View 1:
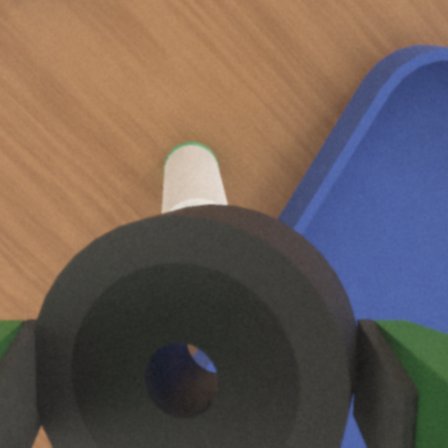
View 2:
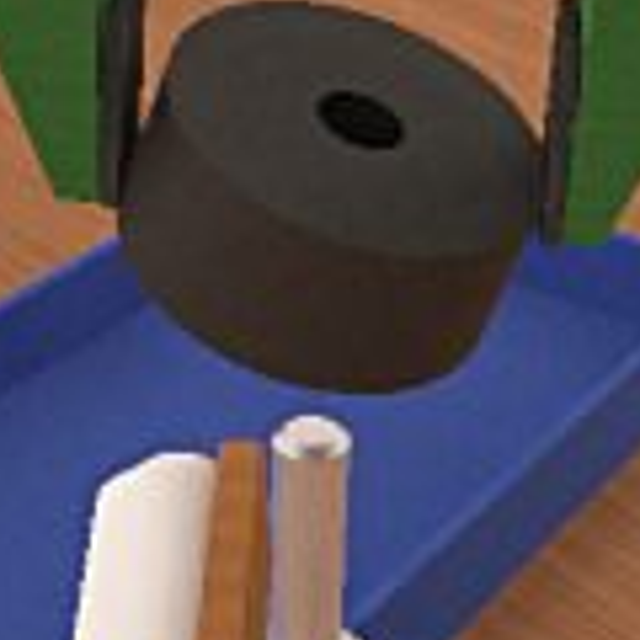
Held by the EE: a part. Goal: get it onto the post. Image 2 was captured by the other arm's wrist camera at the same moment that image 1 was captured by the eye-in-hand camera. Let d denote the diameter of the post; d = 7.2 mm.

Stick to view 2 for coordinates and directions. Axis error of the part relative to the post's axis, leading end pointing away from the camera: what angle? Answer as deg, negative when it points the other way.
12
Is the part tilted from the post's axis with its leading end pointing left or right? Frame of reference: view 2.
left
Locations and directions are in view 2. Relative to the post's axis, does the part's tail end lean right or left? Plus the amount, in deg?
right, 16 degrees
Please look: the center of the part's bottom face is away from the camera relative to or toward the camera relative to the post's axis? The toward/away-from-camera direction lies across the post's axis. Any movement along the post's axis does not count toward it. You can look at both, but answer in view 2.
away
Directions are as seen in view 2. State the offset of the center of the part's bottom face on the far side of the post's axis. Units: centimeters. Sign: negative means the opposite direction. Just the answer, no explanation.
0.1
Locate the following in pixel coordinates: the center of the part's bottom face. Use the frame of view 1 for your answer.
[217, 341]
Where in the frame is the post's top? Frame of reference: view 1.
[202, 286]
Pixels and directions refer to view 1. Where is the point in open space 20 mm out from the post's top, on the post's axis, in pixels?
[207, 345]
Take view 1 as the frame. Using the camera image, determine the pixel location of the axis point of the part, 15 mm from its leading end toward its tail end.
[185, 376]
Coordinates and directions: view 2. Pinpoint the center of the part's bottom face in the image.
[303, 260]
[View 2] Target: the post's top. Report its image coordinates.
[311, 430]
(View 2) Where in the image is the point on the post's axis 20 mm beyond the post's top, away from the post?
[319, 238]
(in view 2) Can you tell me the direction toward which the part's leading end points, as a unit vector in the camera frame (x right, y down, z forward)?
[-0.35, 0.81, 0.47]
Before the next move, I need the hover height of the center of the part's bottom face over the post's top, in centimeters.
1.7 cm
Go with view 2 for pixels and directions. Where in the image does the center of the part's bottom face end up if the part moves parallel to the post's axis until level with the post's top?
[296, 425]
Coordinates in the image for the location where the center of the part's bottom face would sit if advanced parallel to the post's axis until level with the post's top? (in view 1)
[211, 291]
